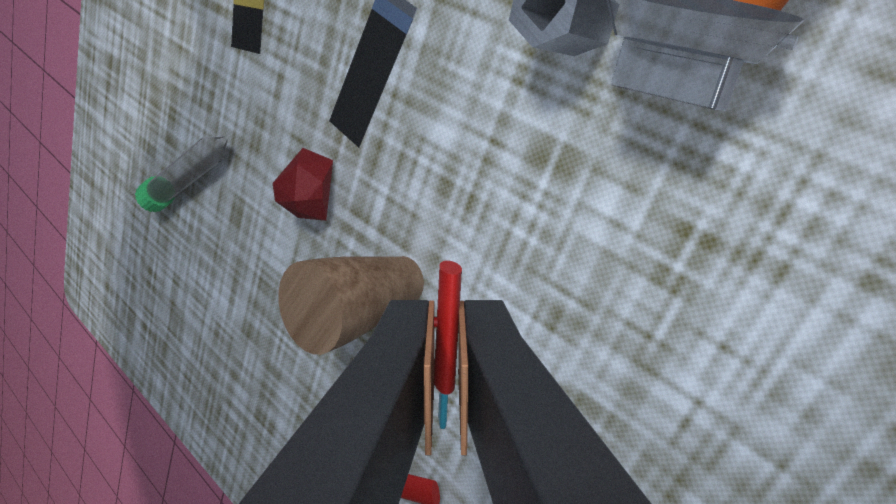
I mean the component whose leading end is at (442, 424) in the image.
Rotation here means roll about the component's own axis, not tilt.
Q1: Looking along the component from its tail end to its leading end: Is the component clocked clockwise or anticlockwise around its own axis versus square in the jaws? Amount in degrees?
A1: 6° anticlockwise
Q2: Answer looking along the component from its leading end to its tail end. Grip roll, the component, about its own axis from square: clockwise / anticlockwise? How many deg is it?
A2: 6° clockwise
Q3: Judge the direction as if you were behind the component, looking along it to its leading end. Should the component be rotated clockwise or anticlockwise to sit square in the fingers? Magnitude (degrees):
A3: 6° clockwise
